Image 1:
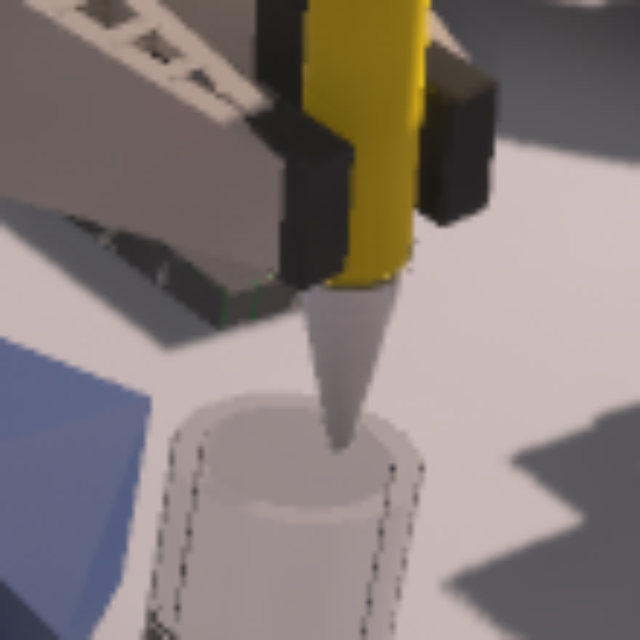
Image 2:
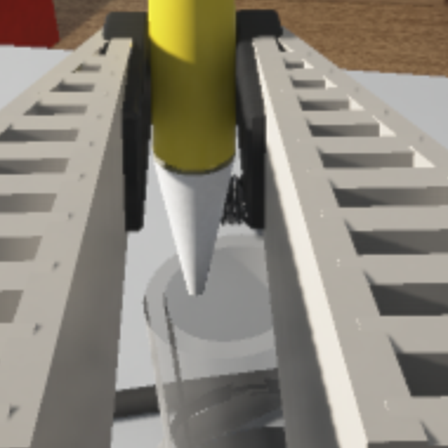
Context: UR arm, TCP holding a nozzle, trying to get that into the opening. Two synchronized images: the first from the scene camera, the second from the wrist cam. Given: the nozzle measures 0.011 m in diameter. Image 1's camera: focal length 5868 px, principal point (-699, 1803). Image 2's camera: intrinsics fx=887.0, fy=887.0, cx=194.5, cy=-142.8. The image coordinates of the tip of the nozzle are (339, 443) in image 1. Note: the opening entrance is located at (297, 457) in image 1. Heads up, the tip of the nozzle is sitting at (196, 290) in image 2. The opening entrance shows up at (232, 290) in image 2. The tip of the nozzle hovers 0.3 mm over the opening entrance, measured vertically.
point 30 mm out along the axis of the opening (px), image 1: (343, 175)
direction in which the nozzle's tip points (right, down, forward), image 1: [0.07, 0.68, 0.73]
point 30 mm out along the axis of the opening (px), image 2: (203, 88)
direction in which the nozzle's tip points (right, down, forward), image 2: [0.01, 0.98, 0.20]
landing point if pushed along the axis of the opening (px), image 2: (196, 292)
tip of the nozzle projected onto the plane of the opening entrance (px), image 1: (339, 446)
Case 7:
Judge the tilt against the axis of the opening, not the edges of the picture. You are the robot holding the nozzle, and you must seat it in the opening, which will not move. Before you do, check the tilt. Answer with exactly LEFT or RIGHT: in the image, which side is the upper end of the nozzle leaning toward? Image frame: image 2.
RIGHT
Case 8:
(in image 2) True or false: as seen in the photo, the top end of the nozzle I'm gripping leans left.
False
